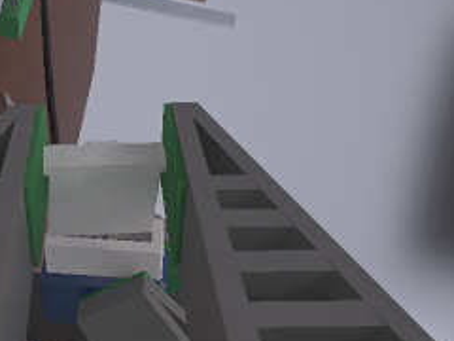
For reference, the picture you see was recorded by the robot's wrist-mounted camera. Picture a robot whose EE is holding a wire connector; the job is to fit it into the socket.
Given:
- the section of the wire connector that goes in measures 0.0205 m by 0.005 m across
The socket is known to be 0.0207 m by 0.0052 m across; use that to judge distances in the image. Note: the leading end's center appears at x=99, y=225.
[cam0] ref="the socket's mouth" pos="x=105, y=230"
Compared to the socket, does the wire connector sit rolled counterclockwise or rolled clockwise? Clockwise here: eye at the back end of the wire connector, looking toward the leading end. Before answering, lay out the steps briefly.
Across its leading end, its midline runs from x=48, y=227 to x=149, y=222
Matched to the socket, that would run from x=49, y=219 to x=150, y=230
So it's rolled about 11° counterclockwise
Final answer: counterclockwise

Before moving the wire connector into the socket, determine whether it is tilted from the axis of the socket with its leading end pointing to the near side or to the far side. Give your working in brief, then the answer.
If it were straight, the wire connector would be seen about 46° from end-on
It's seen about 39° from end-on
Its back end leans 46 - 39 = 7° to the near side, so its leading end points to the far side
Final answer: far side

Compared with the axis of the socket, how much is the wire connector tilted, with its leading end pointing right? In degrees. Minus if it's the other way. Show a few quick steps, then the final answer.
Leading end at x=99, y=225
10 mm back along its center line: x=102, y=190
If it were straight, that would be at x=99, y=186
The difference has a component of 2.8 px right
At about 5.25 px/mm, that's 2.8 / 5.25 = 0.5 mm
Its back end leans asin(0.5 / 10) = 3° that way, so its leading end points left
Final answer: -3

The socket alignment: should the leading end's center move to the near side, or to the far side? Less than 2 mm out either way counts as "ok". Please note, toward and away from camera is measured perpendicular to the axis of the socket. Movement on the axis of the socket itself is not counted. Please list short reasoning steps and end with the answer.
Leading end at x=99, y=225, socket at x=105, y=230
Gap along the axis ≈ 9.1 mm
Pushed straight in, it lands at x=99, y=257
Its miss has a component of 26.6 px to the near side
Scale that way ≈ 3.47 px/mm
Offset = 26.6 / 3.47 = 7.7 mm
Final answer: far side
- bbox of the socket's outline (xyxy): [56, 219, 152, 242]
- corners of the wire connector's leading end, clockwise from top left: x=48, y=217, x=147, y=213, x=152, y=232, x=48, y=237
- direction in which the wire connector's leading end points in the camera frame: [-0.05, 0.79, 0.61]
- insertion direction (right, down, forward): [0.00, 0.85, 0.52]
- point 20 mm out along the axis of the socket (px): x=105, y=158
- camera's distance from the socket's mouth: 12.7 cm
